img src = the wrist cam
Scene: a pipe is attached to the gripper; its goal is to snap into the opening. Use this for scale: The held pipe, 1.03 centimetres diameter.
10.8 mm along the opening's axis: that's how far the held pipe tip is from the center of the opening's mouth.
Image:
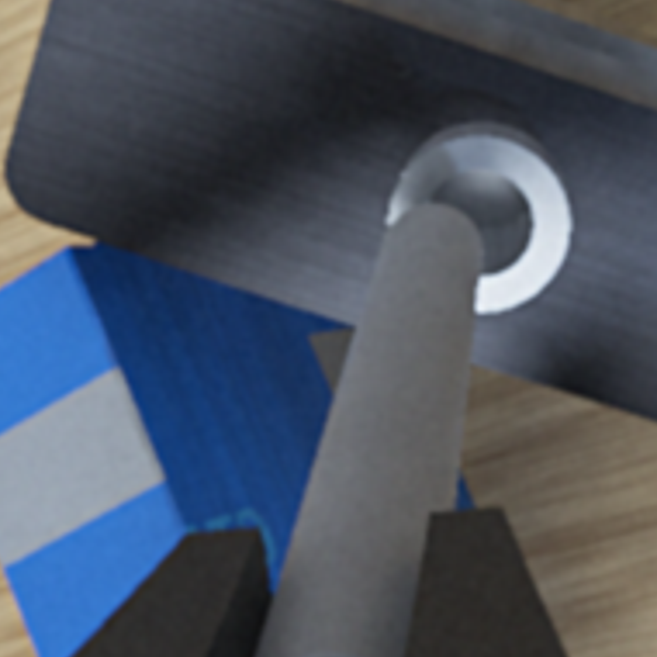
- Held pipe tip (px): (432, 252)
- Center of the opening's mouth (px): (479, 224)
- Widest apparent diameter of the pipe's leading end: 101 px
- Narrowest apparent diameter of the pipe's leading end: 95 px
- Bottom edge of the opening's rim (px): (480, 278)
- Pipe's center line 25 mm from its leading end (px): (415, 336)
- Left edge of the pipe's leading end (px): (382, 252)
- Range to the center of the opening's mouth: 19.1 cm
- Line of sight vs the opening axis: 13 deg
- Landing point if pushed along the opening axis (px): (439, 228)
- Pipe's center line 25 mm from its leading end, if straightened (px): (413, 319)
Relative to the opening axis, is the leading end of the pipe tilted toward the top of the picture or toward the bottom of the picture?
Up
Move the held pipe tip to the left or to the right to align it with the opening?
Right
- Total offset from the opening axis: 4.3 mm
